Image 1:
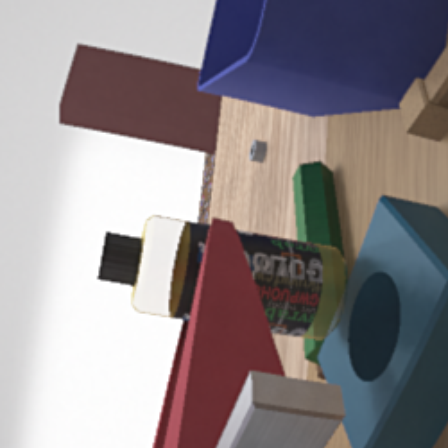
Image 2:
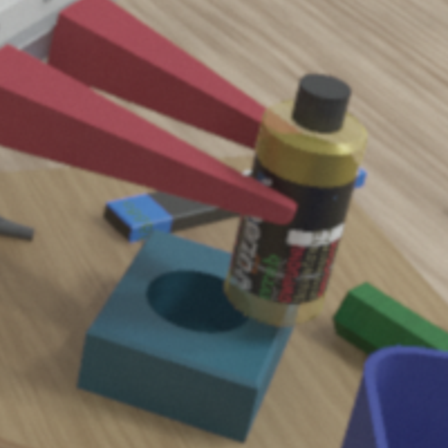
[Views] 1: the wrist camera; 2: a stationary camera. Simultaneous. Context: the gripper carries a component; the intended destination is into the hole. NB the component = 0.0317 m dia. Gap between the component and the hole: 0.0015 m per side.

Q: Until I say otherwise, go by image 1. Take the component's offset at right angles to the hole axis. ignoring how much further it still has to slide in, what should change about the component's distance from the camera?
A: make it closer

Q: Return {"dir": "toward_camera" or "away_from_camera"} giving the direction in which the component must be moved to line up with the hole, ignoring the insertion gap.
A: {"dir": "toward_camera"}

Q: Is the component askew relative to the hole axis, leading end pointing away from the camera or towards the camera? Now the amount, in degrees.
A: 0 degrees

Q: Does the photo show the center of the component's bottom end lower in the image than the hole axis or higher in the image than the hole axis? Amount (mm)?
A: higher, 9 mm

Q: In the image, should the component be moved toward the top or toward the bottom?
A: Bottom

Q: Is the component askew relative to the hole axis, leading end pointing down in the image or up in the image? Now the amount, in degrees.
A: 0 degrees
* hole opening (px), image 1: [372, 326]
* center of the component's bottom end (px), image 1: [330, 294]
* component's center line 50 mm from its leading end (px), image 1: [186, 270]
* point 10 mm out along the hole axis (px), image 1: [343, 322]
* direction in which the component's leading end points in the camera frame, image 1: [0.96, 0.19, 0.19]
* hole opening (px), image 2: [198, 300]
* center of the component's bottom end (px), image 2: [272, 299]
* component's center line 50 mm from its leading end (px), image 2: [305, 166]
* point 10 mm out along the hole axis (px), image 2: [204, 275]
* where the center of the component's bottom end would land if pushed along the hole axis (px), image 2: [268, 316]
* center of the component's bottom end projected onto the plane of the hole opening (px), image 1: [348, 296]
